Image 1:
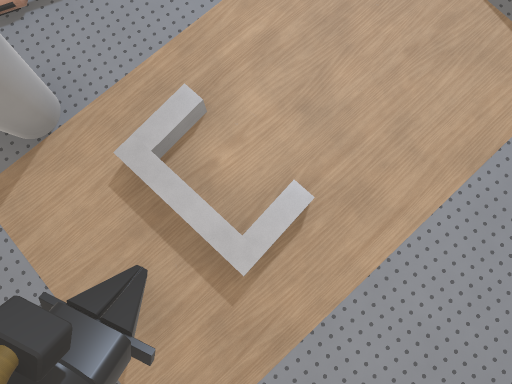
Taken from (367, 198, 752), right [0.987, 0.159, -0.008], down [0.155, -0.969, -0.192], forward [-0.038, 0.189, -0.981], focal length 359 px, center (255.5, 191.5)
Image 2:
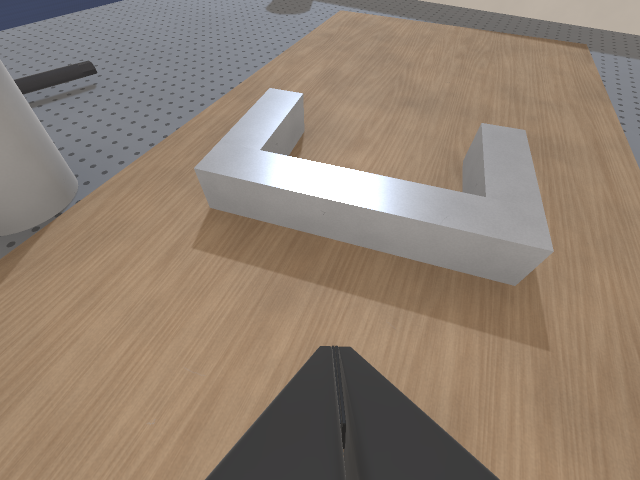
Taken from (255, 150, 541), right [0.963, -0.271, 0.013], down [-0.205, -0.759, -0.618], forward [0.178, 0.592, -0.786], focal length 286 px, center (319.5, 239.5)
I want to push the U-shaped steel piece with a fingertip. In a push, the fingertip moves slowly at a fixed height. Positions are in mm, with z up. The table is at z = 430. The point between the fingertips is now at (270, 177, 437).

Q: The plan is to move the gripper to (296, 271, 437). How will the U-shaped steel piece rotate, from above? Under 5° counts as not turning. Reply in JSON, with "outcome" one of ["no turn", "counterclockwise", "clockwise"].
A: {"outcome": "clockwise"}

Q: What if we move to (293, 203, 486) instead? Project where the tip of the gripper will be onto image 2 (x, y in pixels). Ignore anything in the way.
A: (394, 188)

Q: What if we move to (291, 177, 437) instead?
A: (389, 339)

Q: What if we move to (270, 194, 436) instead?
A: (321, 313)
